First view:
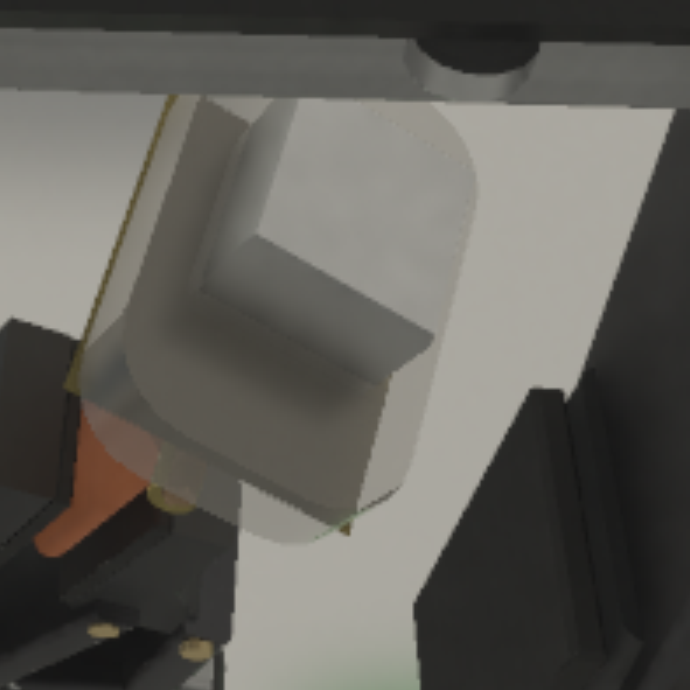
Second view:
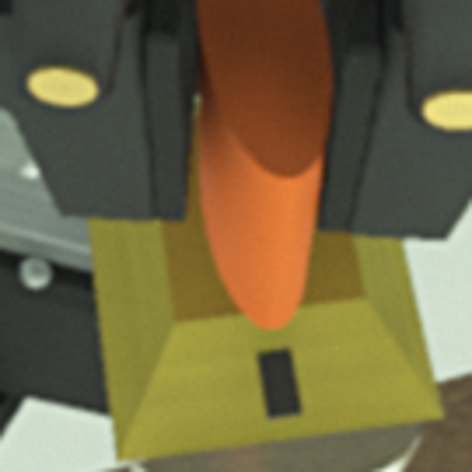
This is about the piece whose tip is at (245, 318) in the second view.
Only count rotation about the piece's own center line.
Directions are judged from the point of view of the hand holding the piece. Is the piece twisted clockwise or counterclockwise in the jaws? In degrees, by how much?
12° counterclockwise

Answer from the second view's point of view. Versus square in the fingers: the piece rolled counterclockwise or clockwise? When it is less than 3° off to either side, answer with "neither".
Counterclockwise

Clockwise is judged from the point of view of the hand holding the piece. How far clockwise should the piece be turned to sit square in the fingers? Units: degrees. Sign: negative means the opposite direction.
+12

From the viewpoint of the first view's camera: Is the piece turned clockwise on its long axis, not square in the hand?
Yes

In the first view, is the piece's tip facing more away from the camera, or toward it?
Toward
